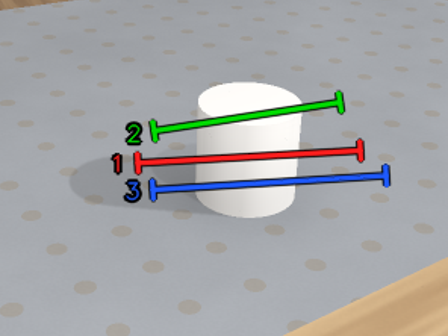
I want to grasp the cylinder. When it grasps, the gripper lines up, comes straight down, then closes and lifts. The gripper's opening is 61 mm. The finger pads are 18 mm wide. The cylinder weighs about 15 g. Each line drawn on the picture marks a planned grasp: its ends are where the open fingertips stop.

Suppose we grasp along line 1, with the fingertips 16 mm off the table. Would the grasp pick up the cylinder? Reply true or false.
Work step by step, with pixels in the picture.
Open fingertips: (137, 163) and (360, 150)
Way in: clear.
The fingers overlap it by 12 mm from their tips.
Width at the pads: 27 mm
Once gripped, the pads press on it head-on.
Weight: about 15 g
Center of mass: (247, 148), 8 mm horizontally from the middle of where it's gripped
The pads can hold that.
Answer: true
